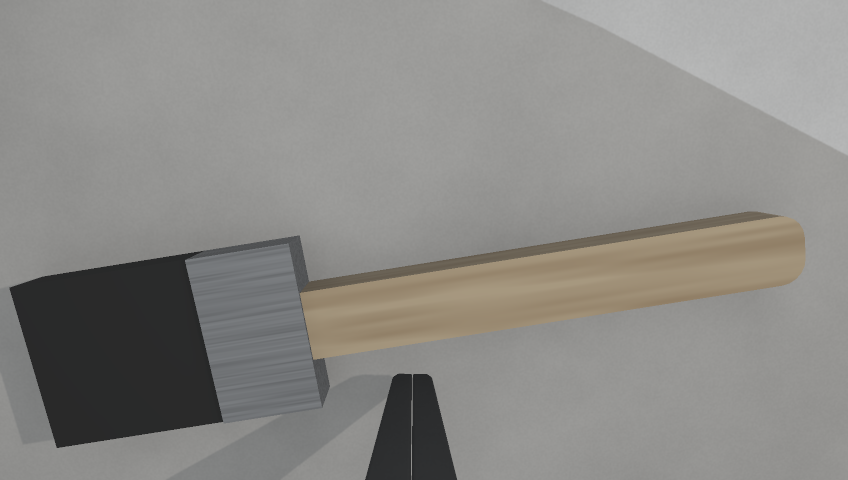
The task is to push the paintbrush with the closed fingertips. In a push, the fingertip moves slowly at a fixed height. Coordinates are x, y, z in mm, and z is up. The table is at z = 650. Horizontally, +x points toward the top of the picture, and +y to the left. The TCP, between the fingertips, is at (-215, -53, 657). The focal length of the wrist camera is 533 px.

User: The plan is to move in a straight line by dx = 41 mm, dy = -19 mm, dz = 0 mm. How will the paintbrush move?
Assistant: It slides, and turns counterclockwise by about 15° (seen from above).

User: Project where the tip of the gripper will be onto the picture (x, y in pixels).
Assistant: (484, 229)

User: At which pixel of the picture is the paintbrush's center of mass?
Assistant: (340, 315)

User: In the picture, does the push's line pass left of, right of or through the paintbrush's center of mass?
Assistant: Right of it

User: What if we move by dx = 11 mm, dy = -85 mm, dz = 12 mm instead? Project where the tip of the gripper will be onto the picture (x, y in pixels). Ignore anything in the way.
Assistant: (755, 355)

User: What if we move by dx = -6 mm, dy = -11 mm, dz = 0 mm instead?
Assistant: (453, 400)

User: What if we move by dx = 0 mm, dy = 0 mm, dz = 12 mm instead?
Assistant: (412, 400)
